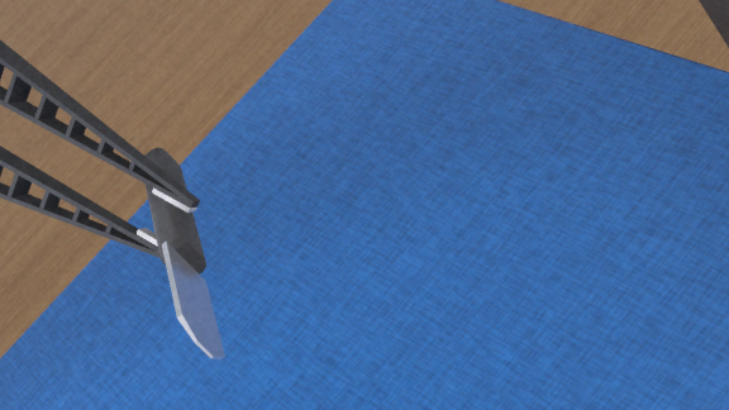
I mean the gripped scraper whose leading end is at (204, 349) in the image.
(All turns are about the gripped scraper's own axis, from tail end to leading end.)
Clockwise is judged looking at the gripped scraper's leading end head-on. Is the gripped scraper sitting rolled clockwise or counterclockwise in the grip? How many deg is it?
31° clockwise
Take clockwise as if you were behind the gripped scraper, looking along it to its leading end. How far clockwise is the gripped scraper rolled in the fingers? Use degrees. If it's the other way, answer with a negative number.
-31
